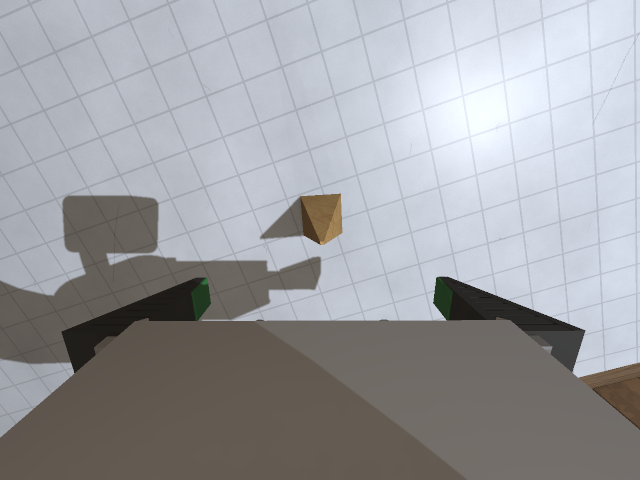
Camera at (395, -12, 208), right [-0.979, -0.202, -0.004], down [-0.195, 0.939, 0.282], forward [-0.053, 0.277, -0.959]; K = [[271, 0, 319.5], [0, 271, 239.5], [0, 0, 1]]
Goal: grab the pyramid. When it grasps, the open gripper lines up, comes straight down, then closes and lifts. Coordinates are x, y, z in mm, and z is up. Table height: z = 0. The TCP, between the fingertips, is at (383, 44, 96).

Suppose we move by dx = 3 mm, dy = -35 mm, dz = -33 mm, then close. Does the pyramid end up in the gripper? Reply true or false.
false

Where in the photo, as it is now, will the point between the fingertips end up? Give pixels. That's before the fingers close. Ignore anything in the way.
(329, 203)
